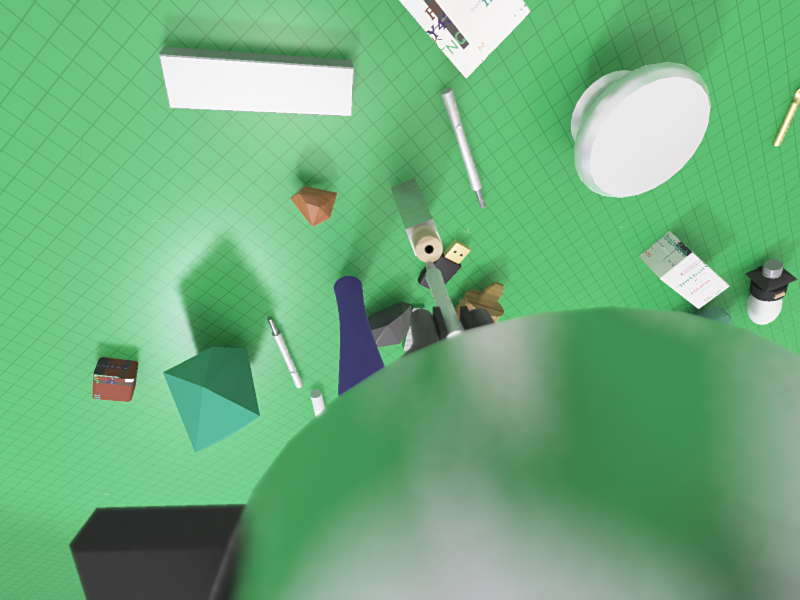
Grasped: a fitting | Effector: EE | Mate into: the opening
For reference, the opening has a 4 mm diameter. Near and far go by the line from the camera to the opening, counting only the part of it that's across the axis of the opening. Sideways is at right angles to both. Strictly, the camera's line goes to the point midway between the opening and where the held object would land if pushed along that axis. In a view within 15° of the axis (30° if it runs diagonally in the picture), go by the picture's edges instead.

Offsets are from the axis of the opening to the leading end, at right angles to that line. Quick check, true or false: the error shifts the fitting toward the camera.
False

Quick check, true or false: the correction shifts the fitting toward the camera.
True

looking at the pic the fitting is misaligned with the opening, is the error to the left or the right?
to the left

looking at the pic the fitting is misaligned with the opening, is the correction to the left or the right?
to the right
